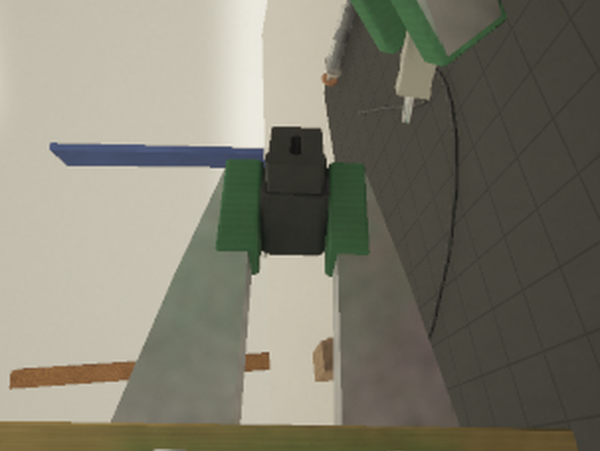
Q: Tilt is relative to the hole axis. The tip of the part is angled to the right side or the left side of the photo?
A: It is angled to the left side.
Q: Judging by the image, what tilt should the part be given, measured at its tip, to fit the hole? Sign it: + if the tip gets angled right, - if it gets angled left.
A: 3°
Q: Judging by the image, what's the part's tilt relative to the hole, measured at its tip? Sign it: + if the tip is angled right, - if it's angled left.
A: -3°
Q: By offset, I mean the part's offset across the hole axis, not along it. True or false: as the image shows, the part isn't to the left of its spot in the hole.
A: True
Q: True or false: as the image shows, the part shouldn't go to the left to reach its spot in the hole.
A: False
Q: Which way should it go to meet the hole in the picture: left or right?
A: Left
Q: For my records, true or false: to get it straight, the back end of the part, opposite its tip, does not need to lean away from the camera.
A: True
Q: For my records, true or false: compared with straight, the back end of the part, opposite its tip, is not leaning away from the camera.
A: False
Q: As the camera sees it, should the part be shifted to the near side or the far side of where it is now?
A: the near side
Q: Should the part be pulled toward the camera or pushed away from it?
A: pulled
